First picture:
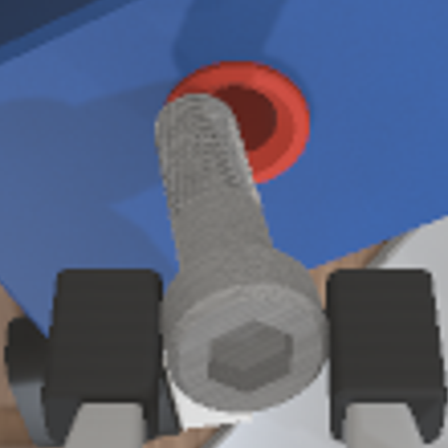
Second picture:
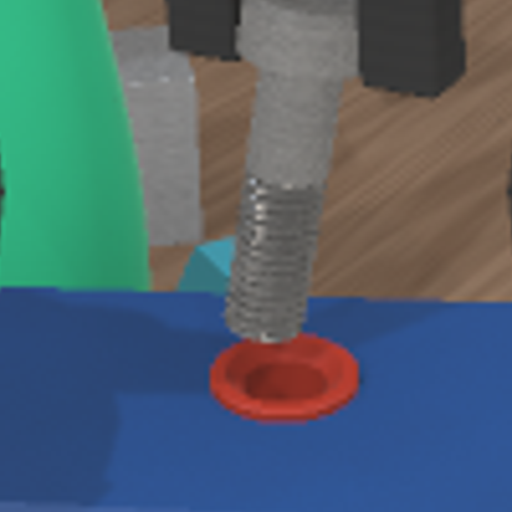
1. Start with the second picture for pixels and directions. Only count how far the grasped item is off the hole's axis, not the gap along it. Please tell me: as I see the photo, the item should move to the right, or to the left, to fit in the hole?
To the right
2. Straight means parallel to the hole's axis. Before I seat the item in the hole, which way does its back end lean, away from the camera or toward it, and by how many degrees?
Away from the camera, by 2 degrees.
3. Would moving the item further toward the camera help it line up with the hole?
Yes
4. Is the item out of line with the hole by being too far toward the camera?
No
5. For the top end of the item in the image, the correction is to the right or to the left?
left
